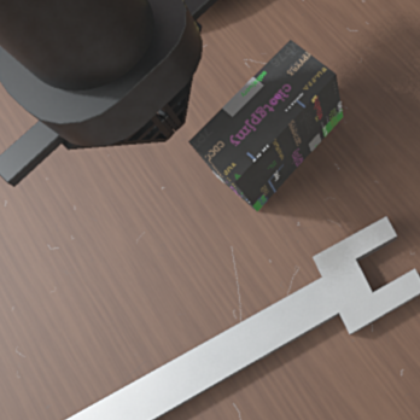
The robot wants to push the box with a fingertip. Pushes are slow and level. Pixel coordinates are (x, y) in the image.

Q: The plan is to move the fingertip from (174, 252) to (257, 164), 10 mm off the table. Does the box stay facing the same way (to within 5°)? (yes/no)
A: yes
